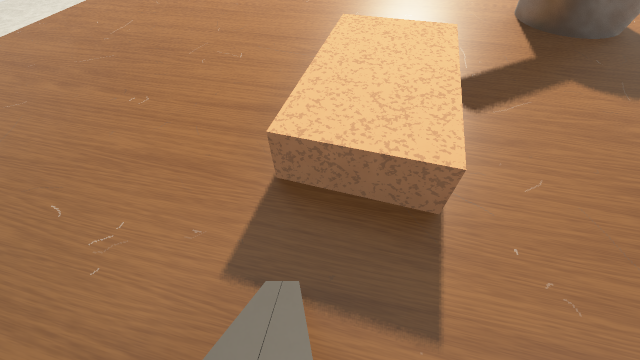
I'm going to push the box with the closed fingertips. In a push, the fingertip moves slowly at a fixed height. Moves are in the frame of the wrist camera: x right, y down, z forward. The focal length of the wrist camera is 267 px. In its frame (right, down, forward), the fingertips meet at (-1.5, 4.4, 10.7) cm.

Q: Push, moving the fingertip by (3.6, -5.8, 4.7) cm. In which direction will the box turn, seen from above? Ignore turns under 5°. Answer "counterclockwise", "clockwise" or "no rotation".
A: no rotation
